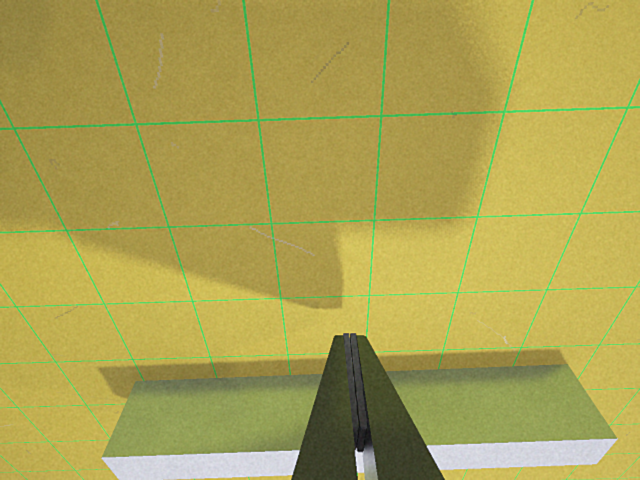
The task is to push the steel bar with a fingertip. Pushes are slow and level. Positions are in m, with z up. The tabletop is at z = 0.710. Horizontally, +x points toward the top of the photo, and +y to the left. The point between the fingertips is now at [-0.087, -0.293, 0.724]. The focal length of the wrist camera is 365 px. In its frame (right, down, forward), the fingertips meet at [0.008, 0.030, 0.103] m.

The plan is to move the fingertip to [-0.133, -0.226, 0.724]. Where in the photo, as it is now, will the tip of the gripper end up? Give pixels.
[153, 433]

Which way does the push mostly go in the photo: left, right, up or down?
left

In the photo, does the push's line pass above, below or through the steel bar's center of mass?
Above it

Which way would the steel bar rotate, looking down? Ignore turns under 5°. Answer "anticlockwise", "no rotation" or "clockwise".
anticlockwise
